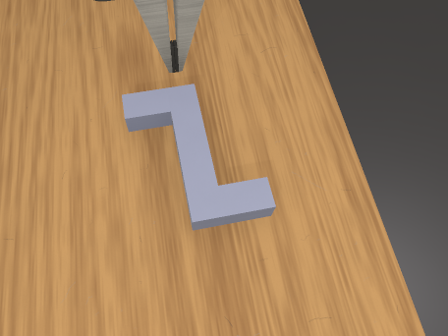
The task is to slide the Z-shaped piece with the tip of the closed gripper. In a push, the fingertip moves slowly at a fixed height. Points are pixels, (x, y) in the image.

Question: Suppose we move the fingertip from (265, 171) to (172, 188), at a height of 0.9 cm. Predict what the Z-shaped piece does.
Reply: It slides, and turns clockwise by about 30° (seen from above).
